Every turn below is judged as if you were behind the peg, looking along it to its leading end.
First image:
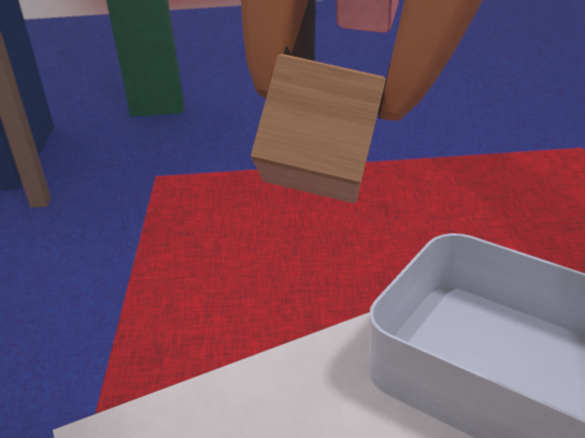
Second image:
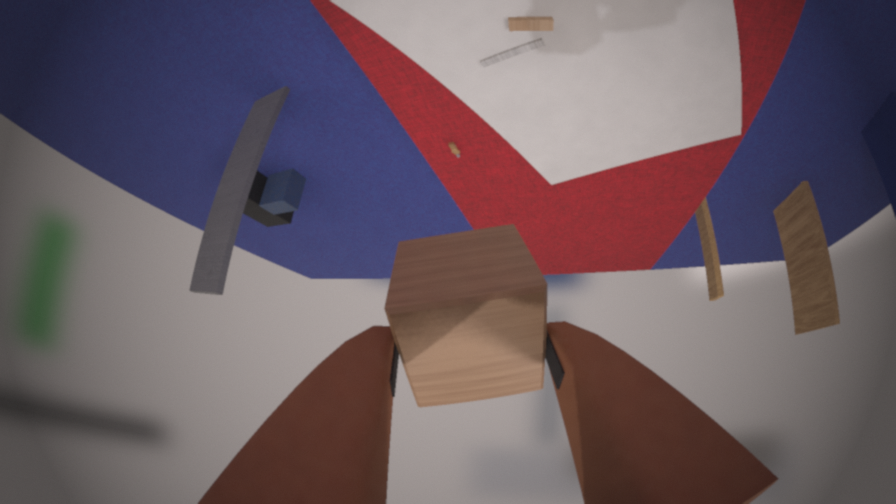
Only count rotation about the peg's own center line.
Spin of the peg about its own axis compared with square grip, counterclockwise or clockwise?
Counterclockwise
